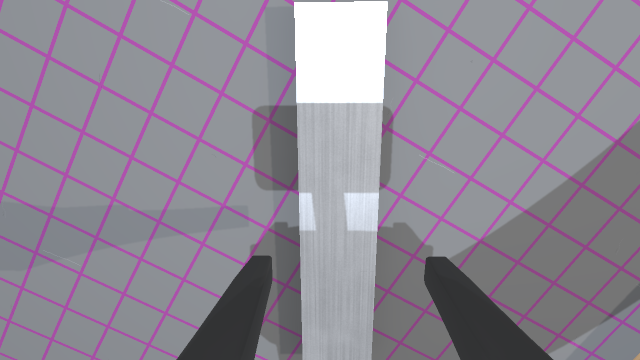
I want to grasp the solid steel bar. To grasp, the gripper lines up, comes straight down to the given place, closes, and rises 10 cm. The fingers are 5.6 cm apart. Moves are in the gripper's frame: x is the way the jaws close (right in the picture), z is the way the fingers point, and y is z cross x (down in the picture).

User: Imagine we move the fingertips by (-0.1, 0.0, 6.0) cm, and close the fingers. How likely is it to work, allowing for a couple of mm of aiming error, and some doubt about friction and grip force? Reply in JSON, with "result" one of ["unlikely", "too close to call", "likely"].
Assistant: {"result": "likely"}

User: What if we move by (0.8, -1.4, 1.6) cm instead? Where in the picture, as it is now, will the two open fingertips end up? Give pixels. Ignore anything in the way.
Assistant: (297, 215) and (438, 216)

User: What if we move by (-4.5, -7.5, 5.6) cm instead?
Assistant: (185, 58) and (307, 58)

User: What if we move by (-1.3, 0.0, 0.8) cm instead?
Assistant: (240, 256) and (384, 257)

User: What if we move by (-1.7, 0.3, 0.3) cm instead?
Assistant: (227, 271) and (375, 271)

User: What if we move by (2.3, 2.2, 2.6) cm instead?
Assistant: (333, 279) and (456, 280)

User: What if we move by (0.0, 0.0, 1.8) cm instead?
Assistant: (277, 245) and (413, 246)
